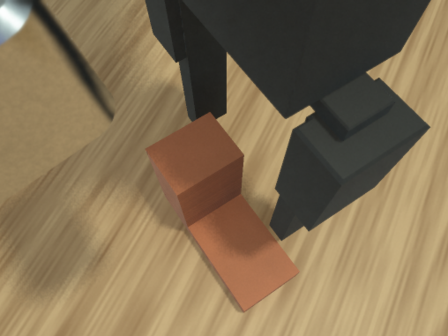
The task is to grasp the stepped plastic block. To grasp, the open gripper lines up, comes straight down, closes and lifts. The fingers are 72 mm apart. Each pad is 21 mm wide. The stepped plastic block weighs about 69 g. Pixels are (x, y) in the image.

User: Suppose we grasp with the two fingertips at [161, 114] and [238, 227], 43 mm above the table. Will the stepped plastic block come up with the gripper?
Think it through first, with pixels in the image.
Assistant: Way in: clear.
The fingers overlap it by 12 mm from their tips.
Width at the pads: 27 mm
Once gripped, the pads press on it head-on.
Weight: about 69 g
Center of mass: [211, 199], 12 mm horizontally from the middle of where it's gripped
The pads can hold that.
Answer: Yes.
